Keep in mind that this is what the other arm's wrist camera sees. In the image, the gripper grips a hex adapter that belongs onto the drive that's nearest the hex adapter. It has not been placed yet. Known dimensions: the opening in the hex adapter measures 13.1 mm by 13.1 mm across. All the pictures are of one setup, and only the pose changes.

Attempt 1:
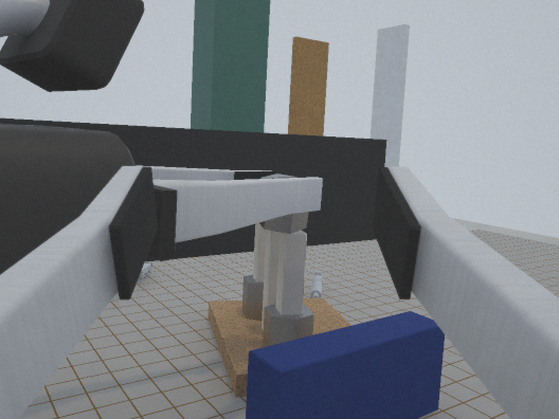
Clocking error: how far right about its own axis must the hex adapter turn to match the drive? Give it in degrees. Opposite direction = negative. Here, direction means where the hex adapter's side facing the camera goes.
-6.4

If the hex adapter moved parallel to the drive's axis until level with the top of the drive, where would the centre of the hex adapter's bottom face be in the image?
[280, 230]

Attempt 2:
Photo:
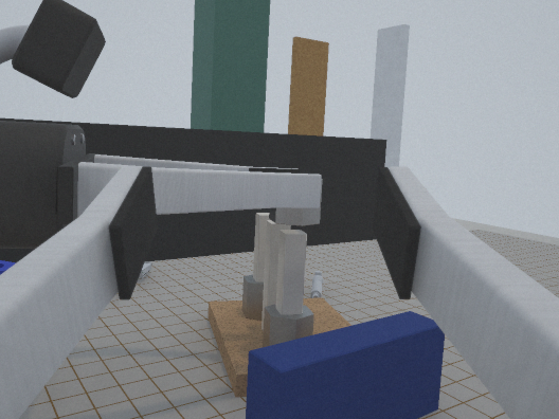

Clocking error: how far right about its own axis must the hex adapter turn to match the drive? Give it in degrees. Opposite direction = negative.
0.0

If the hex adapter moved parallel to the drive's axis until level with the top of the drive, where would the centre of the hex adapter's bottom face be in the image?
[293, 231]

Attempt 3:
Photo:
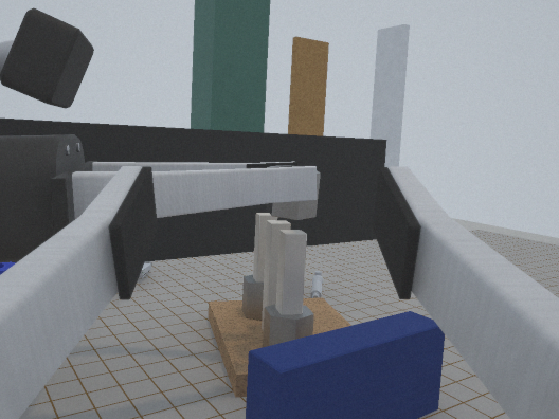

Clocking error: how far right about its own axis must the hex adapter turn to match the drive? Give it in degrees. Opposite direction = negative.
1.4

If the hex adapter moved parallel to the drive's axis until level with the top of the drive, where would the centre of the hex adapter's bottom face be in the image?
[289, 231]

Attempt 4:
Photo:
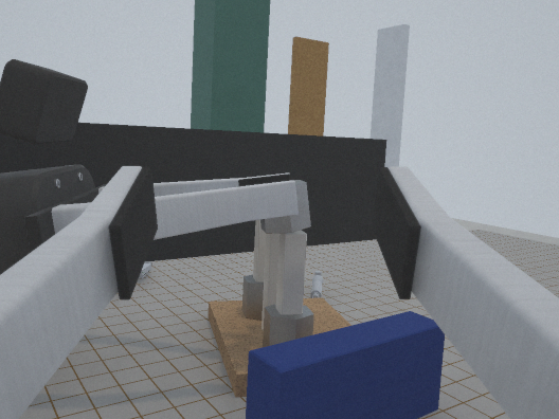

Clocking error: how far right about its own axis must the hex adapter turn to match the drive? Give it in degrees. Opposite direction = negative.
2.7

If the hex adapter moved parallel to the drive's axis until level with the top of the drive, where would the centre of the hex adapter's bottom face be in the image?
[285, 231]

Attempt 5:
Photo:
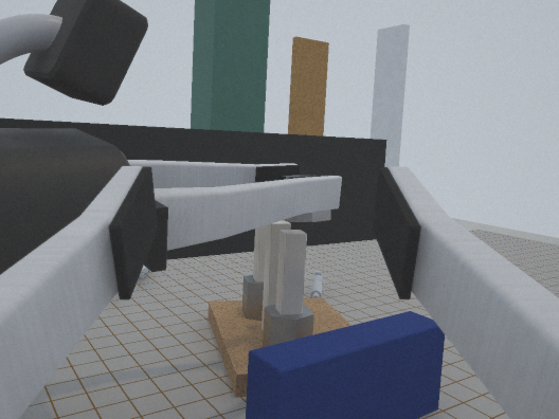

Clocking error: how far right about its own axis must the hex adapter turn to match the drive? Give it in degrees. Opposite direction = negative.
2.9

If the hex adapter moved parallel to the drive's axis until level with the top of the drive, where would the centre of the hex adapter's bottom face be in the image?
[304, 232]

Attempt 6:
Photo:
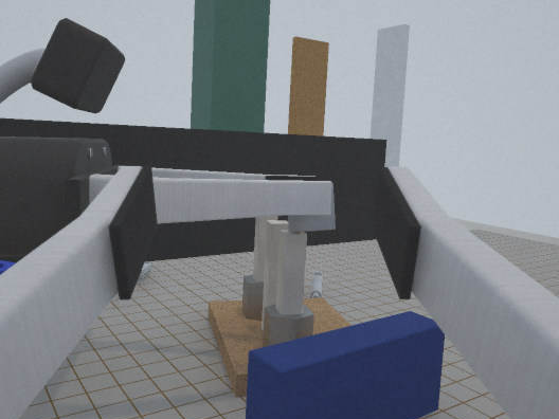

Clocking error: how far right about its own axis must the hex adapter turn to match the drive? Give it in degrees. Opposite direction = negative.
20.1

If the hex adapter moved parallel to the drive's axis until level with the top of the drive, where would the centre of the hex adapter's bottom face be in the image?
[312, 233]

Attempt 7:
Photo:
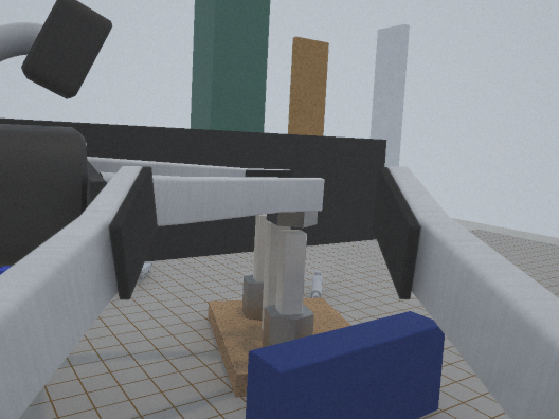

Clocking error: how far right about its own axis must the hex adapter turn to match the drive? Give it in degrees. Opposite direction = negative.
-10.3

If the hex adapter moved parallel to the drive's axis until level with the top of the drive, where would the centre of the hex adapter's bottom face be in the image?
[291, 229]

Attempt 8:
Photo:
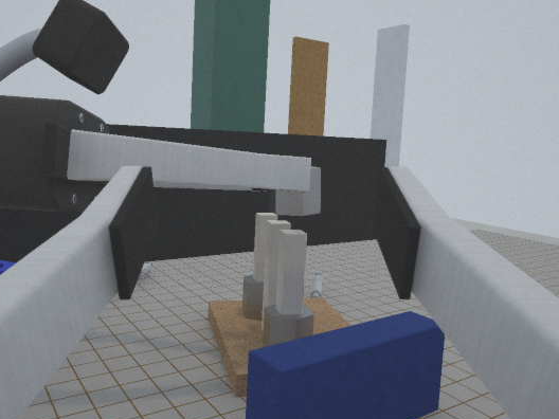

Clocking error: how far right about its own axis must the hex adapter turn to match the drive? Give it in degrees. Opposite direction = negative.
0.1

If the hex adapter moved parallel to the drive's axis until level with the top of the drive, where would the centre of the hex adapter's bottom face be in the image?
[293, 231]
